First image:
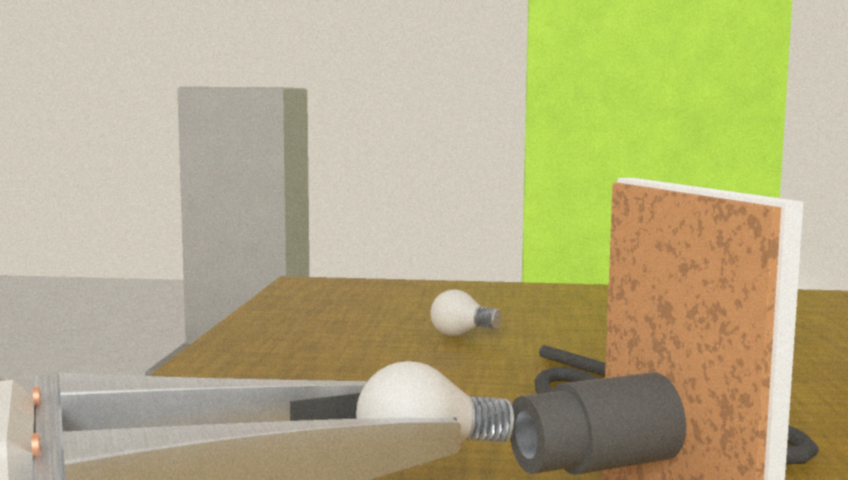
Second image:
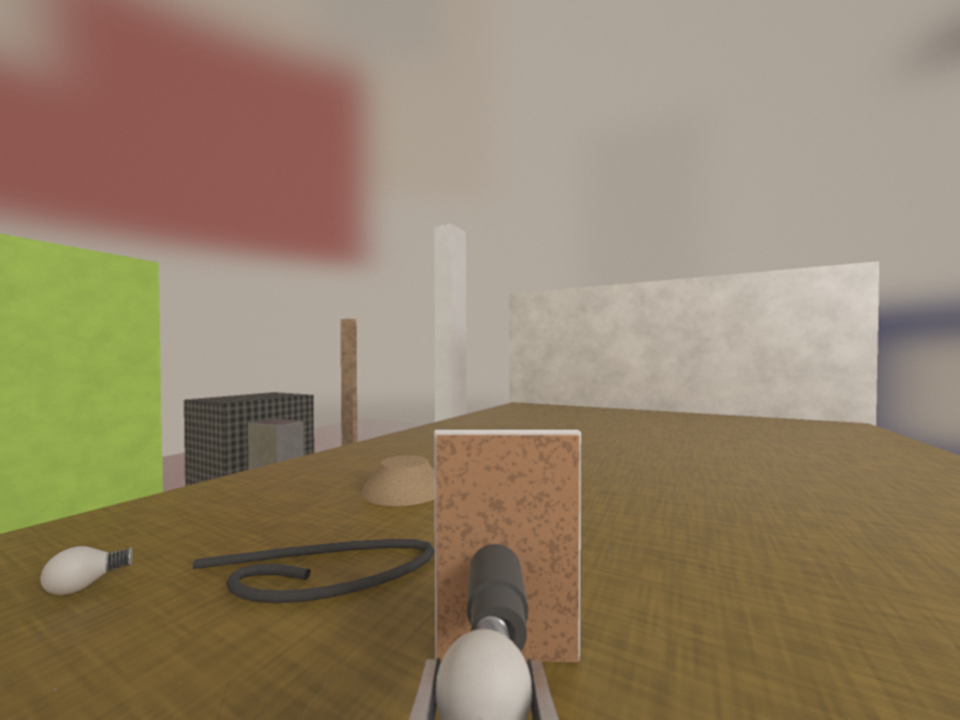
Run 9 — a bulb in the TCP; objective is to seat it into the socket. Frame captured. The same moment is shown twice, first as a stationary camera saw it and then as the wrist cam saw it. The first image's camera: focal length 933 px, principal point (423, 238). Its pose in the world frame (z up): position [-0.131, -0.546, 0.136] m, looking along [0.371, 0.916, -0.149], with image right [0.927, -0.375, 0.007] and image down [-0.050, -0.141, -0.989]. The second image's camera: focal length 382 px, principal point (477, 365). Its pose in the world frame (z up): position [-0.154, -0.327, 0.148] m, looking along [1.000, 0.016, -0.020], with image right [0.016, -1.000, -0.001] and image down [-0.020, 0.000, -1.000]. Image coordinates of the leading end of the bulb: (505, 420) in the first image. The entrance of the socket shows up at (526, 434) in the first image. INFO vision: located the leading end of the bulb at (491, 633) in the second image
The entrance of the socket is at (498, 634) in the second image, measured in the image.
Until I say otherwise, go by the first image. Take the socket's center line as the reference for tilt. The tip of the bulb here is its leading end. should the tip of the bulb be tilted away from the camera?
yes
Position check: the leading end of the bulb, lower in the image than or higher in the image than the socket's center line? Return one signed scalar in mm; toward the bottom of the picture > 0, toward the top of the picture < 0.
-4
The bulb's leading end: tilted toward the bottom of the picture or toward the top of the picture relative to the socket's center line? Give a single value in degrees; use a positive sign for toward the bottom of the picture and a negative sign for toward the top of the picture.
11
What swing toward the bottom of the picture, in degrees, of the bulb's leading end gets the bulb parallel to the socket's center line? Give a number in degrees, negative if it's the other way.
-11
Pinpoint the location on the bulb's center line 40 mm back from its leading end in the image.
(362, 410)
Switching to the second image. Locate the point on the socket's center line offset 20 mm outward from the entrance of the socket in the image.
(501, 680)
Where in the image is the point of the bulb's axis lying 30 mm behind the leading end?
(482, 693)
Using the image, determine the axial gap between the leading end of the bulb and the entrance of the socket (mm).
5 mm
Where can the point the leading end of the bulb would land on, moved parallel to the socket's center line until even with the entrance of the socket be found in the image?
(491, 624)
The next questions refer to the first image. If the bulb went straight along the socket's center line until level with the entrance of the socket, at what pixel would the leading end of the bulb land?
(521, 418)
